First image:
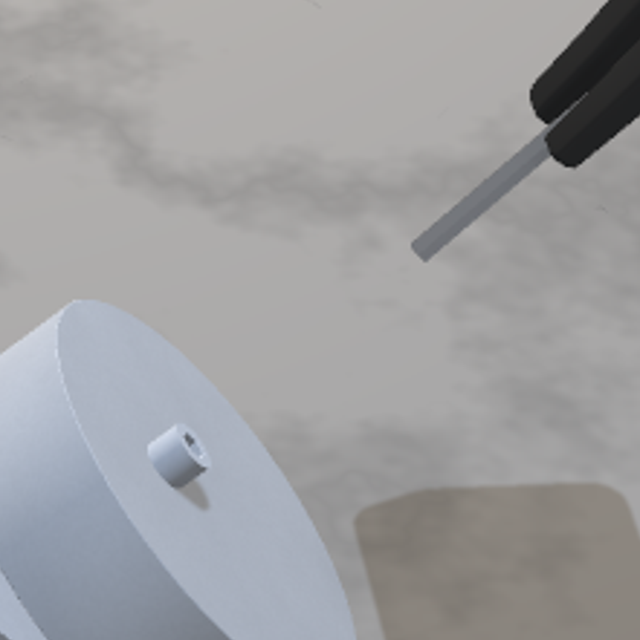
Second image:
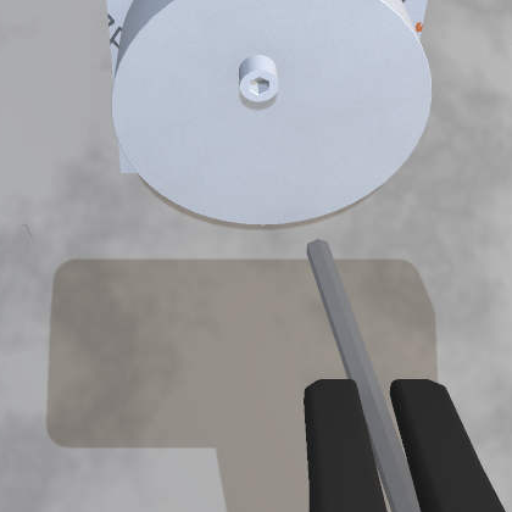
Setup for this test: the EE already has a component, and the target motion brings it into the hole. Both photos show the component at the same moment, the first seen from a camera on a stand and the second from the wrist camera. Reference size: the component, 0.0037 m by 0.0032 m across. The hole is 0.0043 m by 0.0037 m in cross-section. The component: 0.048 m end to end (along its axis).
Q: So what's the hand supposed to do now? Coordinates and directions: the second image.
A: Swing the component's rear end 8° left, pivoting on its tip. Move the component 6 mm left and 1 mm to the near side. Then guide it straight in.
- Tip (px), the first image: [417, 253]
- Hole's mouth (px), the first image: [193, 445]
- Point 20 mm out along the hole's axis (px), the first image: [303, 367]
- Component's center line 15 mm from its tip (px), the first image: [498, 184]
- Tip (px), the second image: [316, 246]
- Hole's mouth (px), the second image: [259, 86]
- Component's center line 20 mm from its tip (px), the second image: [355, 358]
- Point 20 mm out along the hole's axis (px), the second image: [266, 152]
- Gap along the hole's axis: 42 mm
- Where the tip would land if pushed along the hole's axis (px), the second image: [289, 86]
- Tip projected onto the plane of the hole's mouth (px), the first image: [187, 418]
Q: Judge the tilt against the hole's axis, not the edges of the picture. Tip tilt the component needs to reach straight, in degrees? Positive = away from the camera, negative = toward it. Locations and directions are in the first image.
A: +6°
